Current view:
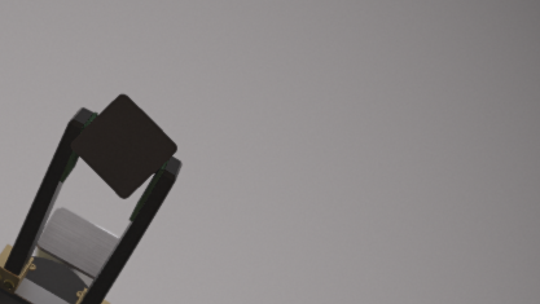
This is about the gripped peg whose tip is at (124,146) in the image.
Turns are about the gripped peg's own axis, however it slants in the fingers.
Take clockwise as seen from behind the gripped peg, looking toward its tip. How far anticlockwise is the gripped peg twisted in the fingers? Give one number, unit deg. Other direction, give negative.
17

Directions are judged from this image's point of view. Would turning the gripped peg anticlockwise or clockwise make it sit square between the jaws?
anticlockwise

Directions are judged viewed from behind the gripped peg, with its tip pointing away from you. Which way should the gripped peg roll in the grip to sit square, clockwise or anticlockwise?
clockwise

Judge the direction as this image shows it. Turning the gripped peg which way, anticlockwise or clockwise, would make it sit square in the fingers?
anticlockwise
